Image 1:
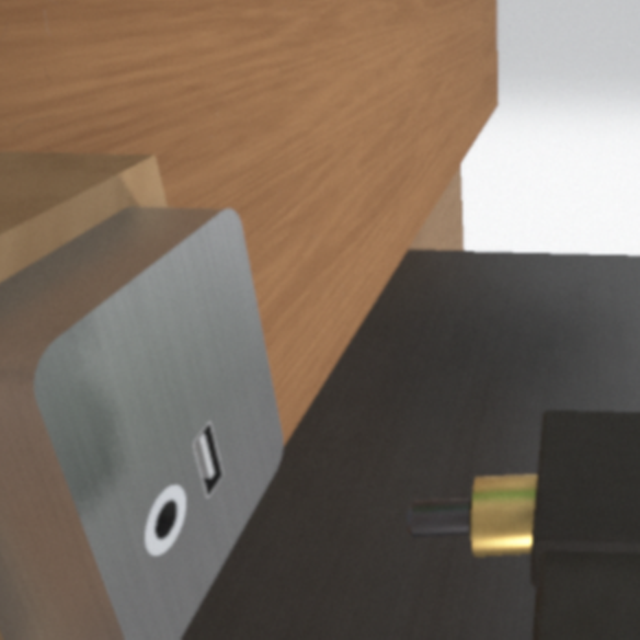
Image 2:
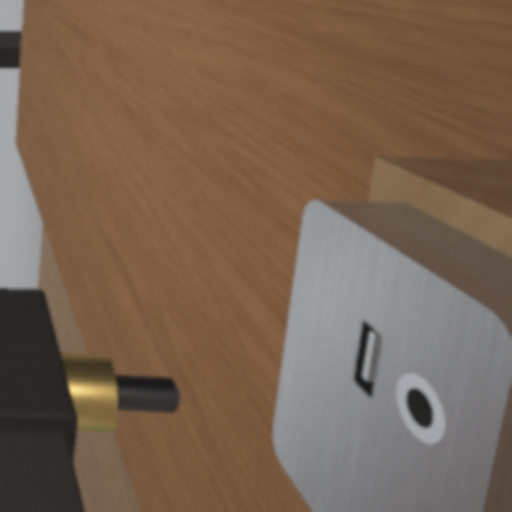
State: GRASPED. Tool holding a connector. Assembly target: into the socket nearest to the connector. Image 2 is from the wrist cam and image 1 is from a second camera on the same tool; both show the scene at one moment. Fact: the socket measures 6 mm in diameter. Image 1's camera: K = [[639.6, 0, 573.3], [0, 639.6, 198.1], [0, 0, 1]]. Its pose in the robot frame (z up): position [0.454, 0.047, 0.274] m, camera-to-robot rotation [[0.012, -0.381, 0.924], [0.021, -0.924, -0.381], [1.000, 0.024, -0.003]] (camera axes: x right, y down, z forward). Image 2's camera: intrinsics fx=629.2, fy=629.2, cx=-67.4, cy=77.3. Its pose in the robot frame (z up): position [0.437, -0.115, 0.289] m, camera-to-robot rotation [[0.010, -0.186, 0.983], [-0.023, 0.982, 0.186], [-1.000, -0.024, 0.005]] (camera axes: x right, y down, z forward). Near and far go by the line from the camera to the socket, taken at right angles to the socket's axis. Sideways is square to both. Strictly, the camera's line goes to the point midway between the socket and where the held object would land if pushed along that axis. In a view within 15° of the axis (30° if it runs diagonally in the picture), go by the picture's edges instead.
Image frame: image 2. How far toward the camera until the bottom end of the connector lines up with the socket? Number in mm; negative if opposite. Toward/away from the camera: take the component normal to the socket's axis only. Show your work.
Image 2: leading end at (176, 395), socket at (419, 407)
Image 1: leading end at (409, 518), socket at (166, 519)
Let g be the gap along the axis, d the offset away from image 2's camera, and s the offset downward in image 2
s ≈ -0.9 mm
In image 2 it looks 33.3 mm out along the axis: 0.82 g + 0.57 d = 33.3
In image 1 it looks -1.0 mm across the axis (down is positive): -1.0 d - 0.05 s = -1.0
Solving: g = 39.9 mm, d = 1.0 mm
Final answer: 1.0

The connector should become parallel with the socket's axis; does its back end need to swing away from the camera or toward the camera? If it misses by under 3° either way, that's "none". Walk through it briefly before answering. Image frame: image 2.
Leading end at (176, 395)
10 mm back along its center line: (115, 392)
If it were straight, that would be at (116, 393)
The difference has a component of 1.1 px away from the camera
At about 1.58 px/mm, that's 1.1 / 1.58 = 0.7 mm
Its back end leans asin(0.7 / 10) = 4° that way, so its leading end points toward the camera
Final answer: Toward

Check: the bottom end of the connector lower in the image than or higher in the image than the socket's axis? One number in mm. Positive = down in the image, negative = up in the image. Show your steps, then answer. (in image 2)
Leading end at (176, 395), socket at (419, 407)
Gap along the axis ≈ 39.8 mm
Pushed straight in, it lands at (413, 401)
Its miss has a component of 6.3 px up in the image
Scale that way ≈ 7.01 px/mm
Offset = 6.3 / 7.01 = 0.9 mm
Final answer: -0.9
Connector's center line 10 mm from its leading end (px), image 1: (469, 516)
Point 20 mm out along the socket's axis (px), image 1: (287, 522)
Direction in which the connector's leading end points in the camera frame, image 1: [-1.00, 0.02, -0.05]
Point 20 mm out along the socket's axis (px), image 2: (298, 404)
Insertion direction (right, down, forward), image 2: [1.00, 0.02, -0.01]
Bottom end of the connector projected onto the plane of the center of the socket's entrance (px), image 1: (171, 512)

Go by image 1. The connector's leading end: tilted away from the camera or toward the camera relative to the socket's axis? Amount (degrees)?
1° toward

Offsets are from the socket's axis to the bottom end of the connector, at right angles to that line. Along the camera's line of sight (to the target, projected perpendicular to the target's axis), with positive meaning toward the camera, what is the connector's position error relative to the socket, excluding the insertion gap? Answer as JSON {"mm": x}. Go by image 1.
{"mm": -1.0}

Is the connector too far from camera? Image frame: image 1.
Yes
